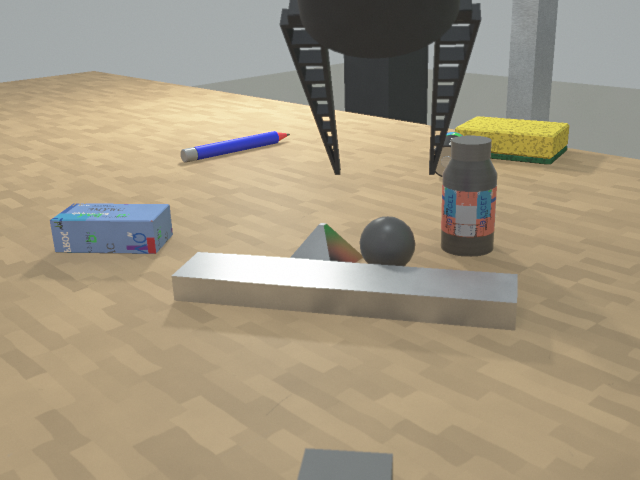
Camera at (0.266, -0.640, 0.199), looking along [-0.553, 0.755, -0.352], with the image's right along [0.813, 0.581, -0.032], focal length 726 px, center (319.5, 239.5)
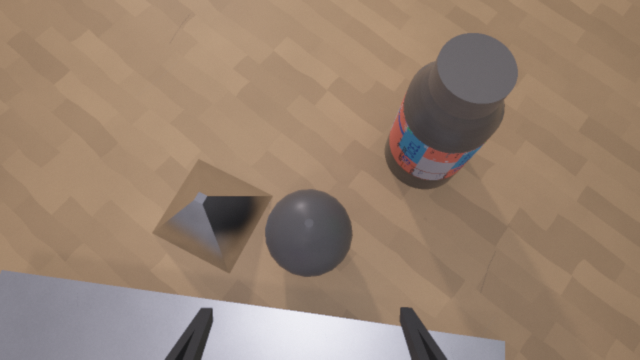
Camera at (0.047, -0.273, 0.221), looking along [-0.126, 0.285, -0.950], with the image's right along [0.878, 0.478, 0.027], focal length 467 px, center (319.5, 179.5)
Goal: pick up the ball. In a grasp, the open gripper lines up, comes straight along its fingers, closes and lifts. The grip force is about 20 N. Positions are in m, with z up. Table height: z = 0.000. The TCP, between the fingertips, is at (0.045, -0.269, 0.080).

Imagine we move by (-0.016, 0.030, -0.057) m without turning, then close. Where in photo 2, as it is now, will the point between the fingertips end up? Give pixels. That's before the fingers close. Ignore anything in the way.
(307, 236)

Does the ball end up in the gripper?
Yes.

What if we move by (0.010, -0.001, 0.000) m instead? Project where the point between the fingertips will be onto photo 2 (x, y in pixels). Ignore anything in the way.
(335, 335)

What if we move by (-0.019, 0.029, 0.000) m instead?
(297, 198)

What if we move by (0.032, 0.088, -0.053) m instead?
(466, 172)

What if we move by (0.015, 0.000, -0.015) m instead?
(348, 339)

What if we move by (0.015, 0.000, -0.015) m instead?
(349, 339)

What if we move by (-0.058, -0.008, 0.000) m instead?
(125, 240)
